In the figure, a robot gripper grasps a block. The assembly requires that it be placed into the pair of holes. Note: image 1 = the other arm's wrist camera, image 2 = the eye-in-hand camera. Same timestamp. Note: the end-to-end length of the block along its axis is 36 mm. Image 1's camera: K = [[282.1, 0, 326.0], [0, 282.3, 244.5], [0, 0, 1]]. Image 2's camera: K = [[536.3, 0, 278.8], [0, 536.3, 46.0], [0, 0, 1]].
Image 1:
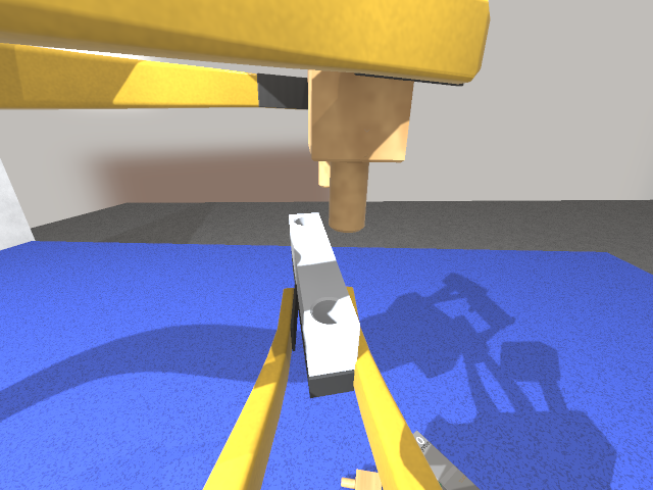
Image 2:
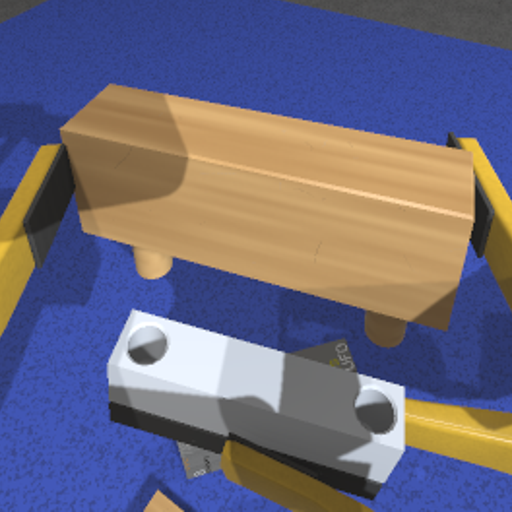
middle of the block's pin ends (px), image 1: (335, 201)
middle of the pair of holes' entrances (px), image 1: (314, 254)
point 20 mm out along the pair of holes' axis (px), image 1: (313, 186)
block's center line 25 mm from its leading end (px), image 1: (338, 96)
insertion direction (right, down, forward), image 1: [-0.01, 0.85, 0.52]
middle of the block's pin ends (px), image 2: (262, 296)
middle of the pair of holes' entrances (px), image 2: (259, 375)
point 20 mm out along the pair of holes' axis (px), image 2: (275, 314)
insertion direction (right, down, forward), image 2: [-0.15, 0.83, 0.53]
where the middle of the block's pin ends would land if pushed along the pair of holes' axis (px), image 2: (252, 339)
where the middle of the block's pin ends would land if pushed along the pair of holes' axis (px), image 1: (334, 247)

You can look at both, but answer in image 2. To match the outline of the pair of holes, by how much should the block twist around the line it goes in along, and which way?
Anticlockwise, 6.5°.

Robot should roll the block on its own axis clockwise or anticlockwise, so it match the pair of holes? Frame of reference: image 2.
anticlockwise

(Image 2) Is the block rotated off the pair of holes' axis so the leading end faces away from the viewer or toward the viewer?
toward

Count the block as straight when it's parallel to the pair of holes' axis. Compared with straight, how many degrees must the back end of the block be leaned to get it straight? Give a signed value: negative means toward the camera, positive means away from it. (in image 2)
-2.4°

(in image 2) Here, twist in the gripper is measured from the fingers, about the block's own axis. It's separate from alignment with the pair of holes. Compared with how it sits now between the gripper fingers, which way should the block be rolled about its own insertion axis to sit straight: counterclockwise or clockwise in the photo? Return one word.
counterclockwise

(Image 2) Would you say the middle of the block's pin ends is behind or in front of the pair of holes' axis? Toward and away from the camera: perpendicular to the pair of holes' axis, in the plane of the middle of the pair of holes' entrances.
behind

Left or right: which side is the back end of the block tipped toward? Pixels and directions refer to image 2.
Left

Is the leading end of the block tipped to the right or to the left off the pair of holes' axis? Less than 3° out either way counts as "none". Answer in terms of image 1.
none
